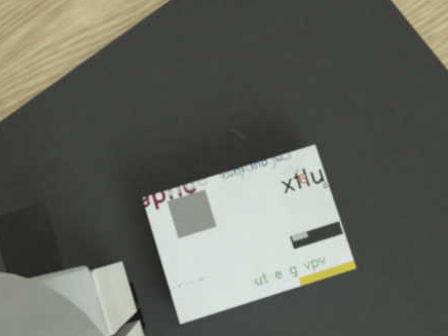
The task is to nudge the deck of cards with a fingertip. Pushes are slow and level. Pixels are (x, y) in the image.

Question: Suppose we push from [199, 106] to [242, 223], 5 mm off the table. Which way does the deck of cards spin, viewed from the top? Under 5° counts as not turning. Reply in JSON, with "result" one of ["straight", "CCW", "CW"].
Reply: {"result": "straight"}
